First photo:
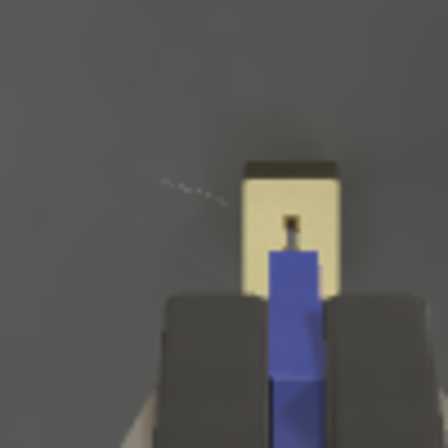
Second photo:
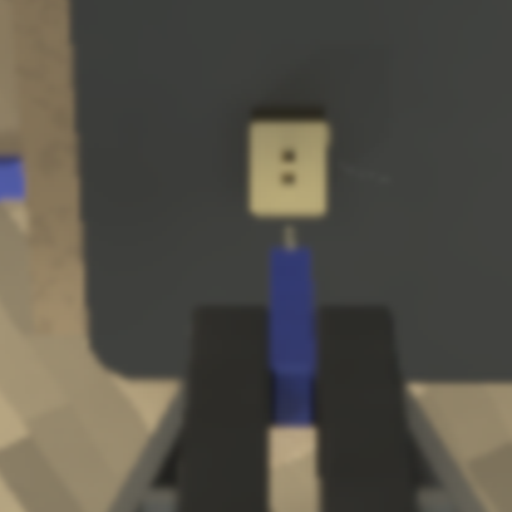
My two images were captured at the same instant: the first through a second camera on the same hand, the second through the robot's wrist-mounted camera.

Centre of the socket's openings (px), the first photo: [291, 239]
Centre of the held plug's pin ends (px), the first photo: [292, 251]
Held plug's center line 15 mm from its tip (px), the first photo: [294, 331]
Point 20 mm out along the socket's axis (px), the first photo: [293, 341]
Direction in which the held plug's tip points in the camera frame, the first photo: [0.01, -0.37, 0.93]
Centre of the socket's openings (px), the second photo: [288, 168]
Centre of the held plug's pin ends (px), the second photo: [289, 241]
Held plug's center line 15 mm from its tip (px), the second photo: [291, 316]
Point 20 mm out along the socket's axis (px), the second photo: [290, 258]
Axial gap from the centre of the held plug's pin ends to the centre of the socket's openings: 10 mm
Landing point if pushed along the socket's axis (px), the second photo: [288, 196]
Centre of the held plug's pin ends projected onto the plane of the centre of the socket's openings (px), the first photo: [290, 203]
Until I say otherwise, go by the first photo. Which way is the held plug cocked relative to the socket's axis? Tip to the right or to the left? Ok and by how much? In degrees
0 degrees
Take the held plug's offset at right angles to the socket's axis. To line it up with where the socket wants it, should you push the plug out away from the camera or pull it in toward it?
Push out
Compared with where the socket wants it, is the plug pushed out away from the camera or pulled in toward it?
Pulled in
